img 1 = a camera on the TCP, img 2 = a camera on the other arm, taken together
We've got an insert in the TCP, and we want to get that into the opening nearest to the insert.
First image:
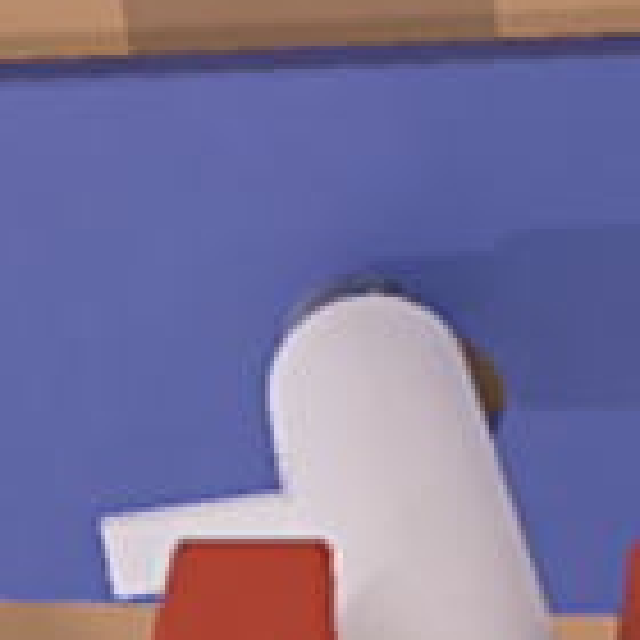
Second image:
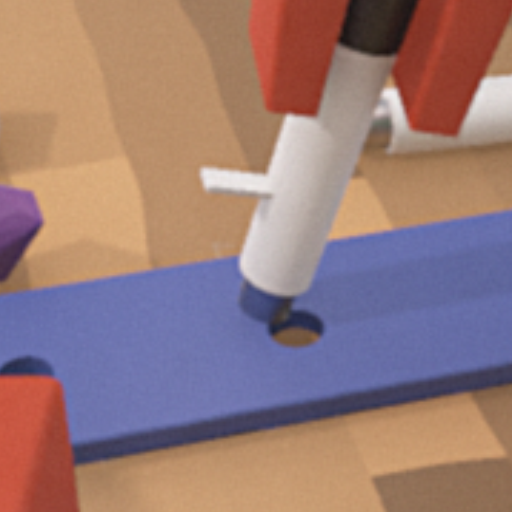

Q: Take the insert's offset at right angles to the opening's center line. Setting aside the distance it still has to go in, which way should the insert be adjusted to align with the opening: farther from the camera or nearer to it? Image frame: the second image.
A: Nearer
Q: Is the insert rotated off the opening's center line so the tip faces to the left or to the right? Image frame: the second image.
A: Left
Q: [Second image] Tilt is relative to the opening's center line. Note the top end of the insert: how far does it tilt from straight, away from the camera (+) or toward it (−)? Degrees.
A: 4°
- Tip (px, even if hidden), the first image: (355, 337)
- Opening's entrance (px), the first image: (432, 397)
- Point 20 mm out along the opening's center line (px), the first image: (369, 571)
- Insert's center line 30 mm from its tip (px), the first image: (419, 601)
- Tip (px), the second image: (263, 306)
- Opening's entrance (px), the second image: (296, 328)
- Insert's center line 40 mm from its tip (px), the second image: (343, 77)
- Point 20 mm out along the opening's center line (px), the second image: (295, 224)
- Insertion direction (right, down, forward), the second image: [0.01, 0.60, 0.80]
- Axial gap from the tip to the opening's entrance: 1.4 mm
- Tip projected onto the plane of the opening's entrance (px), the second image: (263, 313)
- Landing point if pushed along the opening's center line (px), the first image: (359, 327)
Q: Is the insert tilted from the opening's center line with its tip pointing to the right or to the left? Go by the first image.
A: Left
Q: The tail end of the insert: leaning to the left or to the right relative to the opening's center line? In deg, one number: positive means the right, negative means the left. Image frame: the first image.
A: 16
